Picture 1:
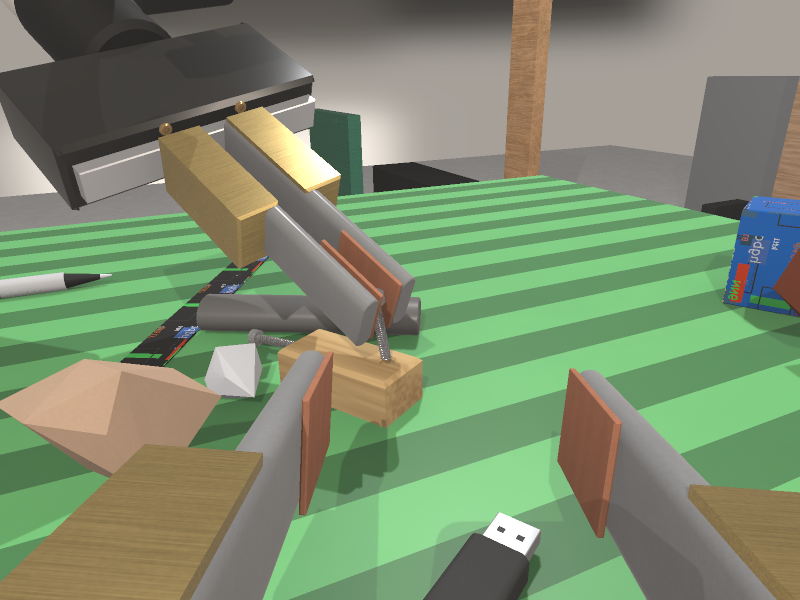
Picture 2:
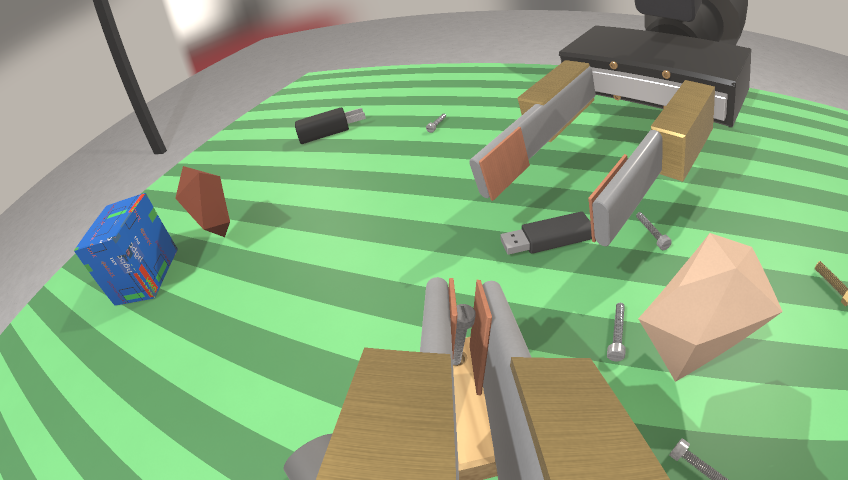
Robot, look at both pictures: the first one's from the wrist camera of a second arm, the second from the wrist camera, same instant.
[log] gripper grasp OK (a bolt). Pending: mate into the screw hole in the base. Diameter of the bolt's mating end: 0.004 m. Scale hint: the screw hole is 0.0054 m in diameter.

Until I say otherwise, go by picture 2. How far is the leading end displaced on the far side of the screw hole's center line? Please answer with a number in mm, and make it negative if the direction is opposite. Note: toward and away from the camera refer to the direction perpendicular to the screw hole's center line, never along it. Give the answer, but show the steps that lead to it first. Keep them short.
Picture 2: leading end at (455, 360), screw hole at (457, 358)
Picture 1: leading end at (386, 357), screw hole at (387, 360)
Let g be the gap along the axis, d the offset away from picture 2's camera, and s the offset to the right in picture 2
s ≈ -0.9 mm
In picture 2 it looks -0.7 mm out along the axis: 0.56 g + 0.83 d = -0.7
In picture 1 it looks 1.1 mm out along the axis: 0.88 g - 0.3 d - 0.36 s = 1.1
Solving: g = 0.5 mm, d = -1.2 mm
Answer: -1.2
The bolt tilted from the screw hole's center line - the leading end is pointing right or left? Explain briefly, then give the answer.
Leading end at (455, 360)
20 mm back along its center line: (461, 327)
If it were straight, that would be at (449, 327)
The difference has a component of 11.6 px right
At about 3.07 px/mm, that's 11.6 / 3.07 = 3.8 mm
Its top leans asin(3.8 / 20) = 11° that way, so its leading end points left
Answer: Left
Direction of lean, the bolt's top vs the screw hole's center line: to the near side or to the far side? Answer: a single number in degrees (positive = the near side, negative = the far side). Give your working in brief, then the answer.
Leading end at (455, 360)
20 mm back along its center line: (461, 327)
If it were straight, that would be at (449, 327)
The difference has a component of 1.5 px to the near side
At about 2.39 px/mm, that's 1.5 / 2.39 = 0.6 mm
Its top leans asin(0.6 / 20) = 2° that way, so its leading end points to the far side
Answer: 2
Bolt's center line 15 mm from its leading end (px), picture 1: (379, 323)
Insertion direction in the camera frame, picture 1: [0.02, 0.92, 0.38]
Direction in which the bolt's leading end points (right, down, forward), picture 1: [0.16, 0.86, 0.49]
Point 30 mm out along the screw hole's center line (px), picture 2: (448, 305)
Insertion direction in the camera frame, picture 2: [0.15, 0.76, 0.63]
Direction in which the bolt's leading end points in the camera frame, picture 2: [-0.04, 0.76, 0.65]
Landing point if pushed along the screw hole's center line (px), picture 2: (455, 361)
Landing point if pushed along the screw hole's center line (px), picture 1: (386, 358)
